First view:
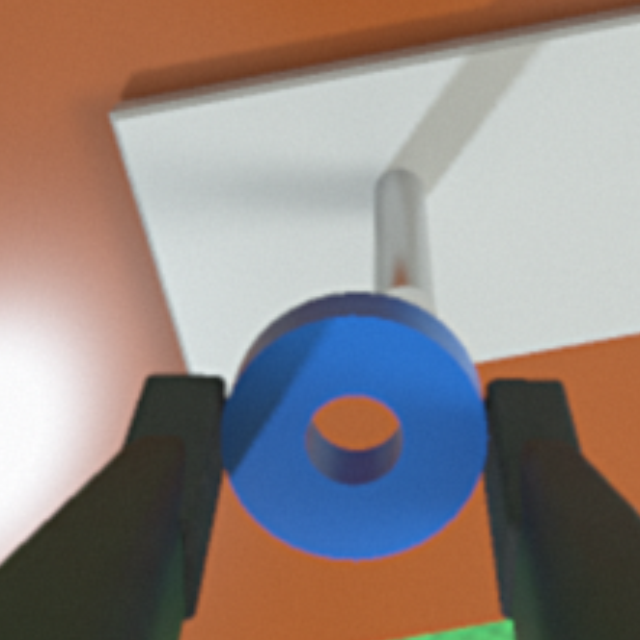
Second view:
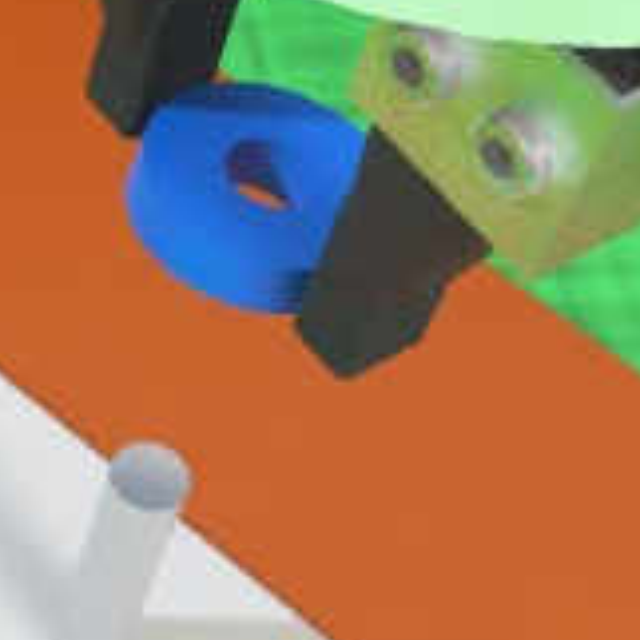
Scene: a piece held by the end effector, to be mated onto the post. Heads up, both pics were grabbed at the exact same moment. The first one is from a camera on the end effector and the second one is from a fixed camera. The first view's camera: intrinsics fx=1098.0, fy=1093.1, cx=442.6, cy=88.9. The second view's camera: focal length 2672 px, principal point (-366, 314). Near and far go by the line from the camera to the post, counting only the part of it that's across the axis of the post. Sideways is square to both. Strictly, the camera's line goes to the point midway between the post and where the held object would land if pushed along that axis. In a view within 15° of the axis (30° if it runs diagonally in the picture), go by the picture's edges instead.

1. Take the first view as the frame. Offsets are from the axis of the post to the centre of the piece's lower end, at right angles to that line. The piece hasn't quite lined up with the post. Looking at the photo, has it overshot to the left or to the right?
It has overshot to the left.
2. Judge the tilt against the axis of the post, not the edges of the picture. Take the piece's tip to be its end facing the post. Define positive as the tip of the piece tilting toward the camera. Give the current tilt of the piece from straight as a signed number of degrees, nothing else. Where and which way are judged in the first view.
-9
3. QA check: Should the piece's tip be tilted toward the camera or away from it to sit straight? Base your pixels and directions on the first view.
The tip should be tilted 9° toward the camera.
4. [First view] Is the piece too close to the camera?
Yes.
